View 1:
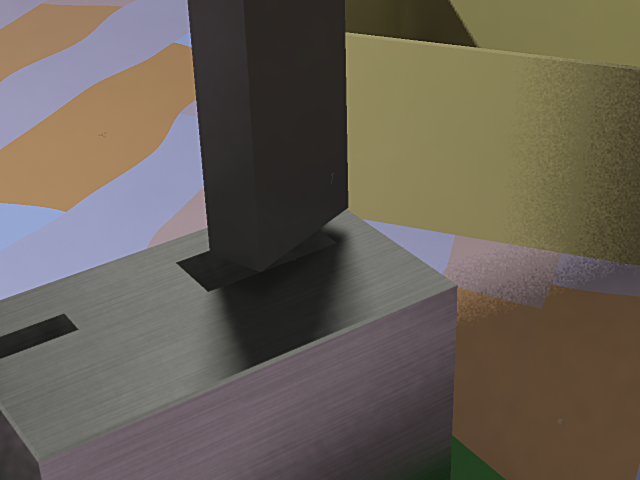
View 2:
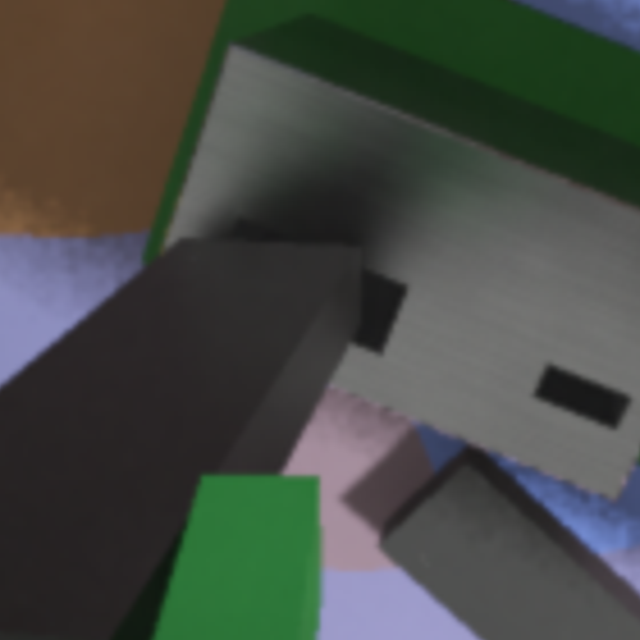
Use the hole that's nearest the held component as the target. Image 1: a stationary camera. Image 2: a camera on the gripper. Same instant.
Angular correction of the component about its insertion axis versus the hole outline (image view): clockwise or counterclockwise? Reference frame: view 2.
clockwise
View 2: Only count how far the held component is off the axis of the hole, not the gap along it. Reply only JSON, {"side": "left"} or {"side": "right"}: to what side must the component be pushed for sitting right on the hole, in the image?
{"side": "right"}
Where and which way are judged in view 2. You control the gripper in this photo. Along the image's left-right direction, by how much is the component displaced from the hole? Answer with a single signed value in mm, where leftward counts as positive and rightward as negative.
+6 mm
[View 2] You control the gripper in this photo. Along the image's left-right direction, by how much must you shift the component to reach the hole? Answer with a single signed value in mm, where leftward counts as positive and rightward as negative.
-6 mm
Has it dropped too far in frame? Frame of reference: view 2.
No
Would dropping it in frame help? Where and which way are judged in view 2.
Yes
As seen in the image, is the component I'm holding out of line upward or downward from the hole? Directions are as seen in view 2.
upward
